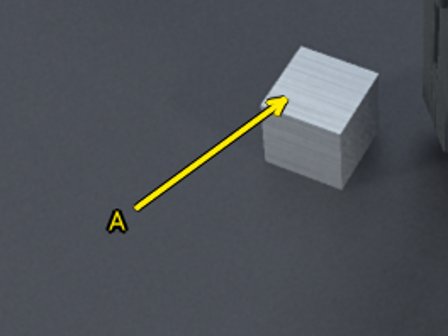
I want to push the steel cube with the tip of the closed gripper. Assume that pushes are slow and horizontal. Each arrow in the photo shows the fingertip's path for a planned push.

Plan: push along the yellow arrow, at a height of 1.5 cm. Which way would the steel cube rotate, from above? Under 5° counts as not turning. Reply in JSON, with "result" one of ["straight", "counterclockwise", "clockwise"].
{"result": "clockwise"}
